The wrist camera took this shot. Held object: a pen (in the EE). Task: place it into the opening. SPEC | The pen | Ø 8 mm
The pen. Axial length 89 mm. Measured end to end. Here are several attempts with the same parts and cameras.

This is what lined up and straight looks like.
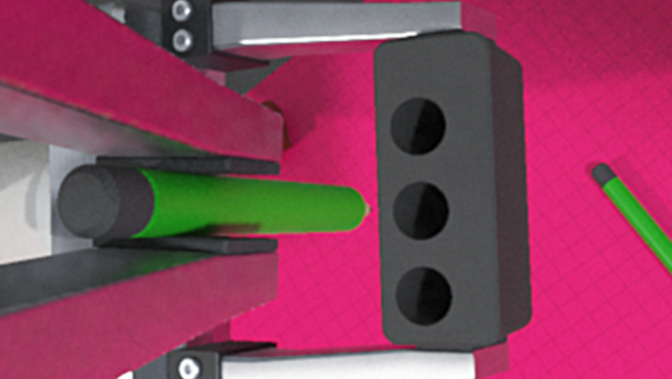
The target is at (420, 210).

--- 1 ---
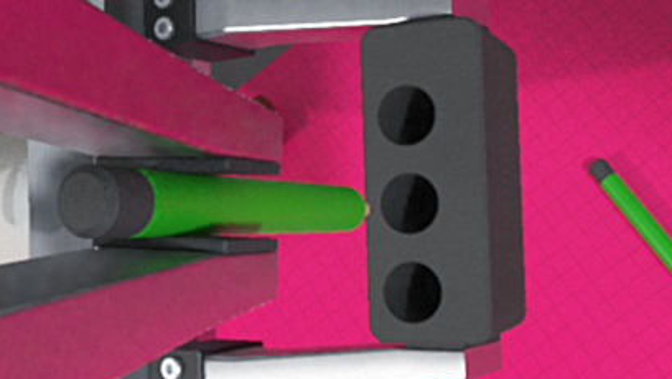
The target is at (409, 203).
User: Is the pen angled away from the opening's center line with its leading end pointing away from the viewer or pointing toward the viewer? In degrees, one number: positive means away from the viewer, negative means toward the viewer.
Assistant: 0
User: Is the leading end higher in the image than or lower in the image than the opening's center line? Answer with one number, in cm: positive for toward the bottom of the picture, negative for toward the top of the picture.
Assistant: 0.15
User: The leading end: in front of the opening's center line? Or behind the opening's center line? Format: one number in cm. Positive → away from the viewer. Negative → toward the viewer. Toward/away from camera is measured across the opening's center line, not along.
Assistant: 0.05
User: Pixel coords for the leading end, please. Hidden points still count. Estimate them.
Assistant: (370, 209)
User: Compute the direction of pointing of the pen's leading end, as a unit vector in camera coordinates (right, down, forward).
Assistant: [0.37, 0.04, 0.93]

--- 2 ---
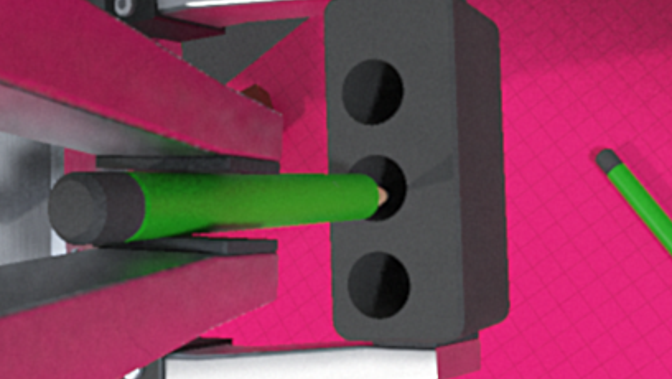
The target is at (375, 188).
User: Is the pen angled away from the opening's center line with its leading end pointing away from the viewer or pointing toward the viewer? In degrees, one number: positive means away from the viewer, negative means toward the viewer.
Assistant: -2
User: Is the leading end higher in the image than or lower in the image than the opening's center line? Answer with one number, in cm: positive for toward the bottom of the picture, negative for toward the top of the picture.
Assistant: 0.12
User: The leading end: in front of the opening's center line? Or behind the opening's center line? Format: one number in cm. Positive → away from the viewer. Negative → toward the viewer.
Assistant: -0.35
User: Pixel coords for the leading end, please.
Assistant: (387, 195)
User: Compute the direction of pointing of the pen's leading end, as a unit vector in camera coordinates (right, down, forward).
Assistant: [0.42, 0.00, 0.91]

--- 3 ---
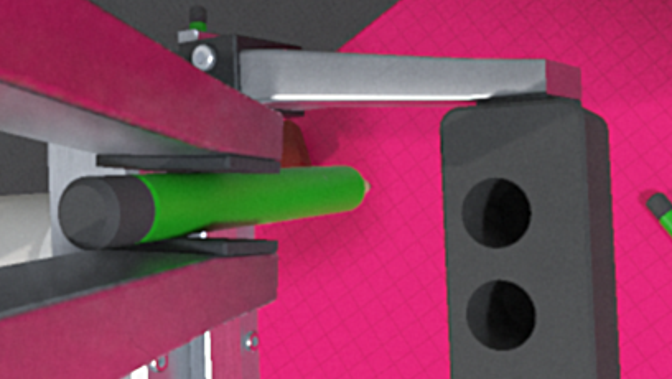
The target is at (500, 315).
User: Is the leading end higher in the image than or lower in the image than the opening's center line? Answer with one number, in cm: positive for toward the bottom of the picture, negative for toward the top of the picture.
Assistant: -2.79
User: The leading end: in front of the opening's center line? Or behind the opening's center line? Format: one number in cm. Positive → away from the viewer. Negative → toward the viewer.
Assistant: 1.93
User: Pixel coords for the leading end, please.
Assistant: (369, 185)
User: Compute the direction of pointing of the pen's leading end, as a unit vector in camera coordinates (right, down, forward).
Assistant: [0.37, -0.03, 0.93]

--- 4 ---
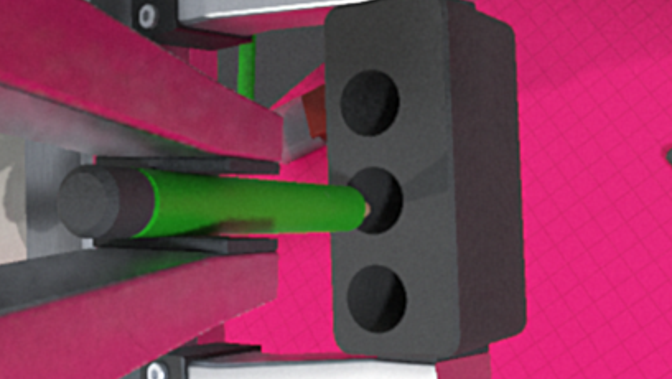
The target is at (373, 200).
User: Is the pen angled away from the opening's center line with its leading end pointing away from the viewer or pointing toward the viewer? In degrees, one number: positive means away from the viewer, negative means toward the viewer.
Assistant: 8
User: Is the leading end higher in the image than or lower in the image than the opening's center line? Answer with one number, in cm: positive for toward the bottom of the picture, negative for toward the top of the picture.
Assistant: 0.17
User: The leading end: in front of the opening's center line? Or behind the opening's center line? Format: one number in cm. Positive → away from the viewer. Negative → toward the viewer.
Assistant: 0.04
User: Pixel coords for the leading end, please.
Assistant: (370, 209)
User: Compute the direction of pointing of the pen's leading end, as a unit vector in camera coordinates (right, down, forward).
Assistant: [0.37, 0.04, 0.93]
